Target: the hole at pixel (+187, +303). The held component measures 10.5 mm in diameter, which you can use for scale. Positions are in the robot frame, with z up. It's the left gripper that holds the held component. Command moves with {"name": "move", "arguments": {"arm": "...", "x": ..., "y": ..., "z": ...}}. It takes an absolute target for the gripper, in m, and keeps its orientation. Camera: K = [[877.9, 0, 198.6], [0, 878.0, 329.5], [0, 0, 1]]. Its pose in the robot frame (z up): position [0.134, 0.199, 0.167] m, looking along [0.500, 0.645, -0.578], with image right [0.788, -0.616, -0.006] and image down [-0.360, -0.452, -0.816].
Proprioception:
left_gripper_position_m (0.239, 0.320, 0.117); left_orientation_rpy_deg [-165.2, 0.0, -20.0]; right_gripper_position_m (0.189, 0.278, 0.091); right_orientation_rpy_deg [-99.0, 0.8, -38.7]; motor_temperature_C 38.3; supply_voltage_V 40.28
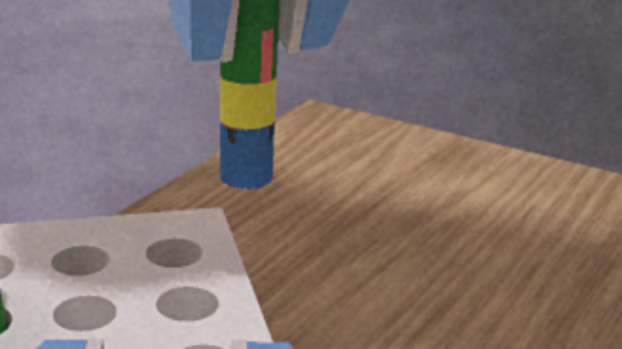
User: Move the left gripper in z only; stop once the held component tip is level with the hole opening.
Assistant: {"name": "move", "arguments": {"arm": "left", "x": 0.239, "y": 0.320, "z": 0.091}}
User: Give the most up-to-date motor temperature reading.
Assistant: 38.3 C
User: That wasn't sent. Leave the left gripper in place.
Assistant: {"name": "move", "arguments": {"arm": "left", "x": 0.239, "y": 0.320, "z": 0.117}}
